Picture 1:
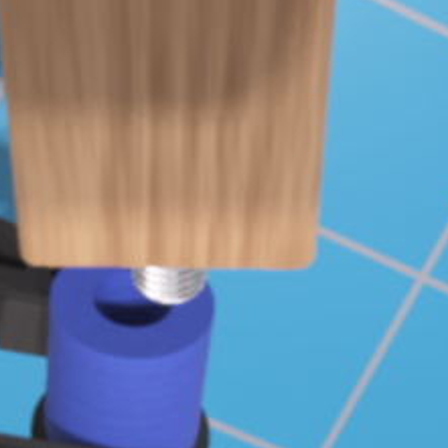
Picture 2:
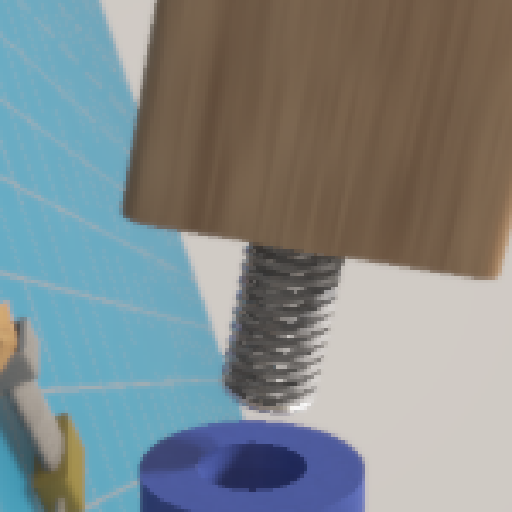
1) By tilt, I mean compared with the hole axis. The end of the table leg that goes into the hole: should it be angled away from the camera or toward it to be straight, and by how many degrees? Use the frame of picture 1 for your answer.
Toward the camera, 10°

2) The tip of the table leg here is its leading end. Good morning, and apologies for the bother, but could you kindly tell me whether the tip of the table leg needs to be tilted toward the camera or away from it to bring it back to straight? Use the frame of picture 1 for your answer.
Toward

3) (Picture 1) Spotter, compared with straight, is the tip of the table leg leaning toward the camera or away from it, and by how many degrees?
Away from the camera, 10°

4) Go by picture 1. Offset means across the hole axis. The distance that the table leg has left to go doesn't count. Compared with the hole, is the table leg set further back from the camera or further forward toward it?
Further forward

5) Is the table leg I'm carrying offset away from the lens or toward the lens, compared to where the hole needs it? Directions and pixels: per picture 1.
It's offset toward the lens.

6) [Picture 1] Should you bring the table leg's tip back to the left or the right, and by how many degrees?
The left, 4°

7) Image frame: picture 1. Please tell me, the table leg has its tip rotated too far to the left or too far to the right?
Too far to the right.

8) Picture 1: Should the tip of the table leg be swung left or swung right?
It should be swung left.

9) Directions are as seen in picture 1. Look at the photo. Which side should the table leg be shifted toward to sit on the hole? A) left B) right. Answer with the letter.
A

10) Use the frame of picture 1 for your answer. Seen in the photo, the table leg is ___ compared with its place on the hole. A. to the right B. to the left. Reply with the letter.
A
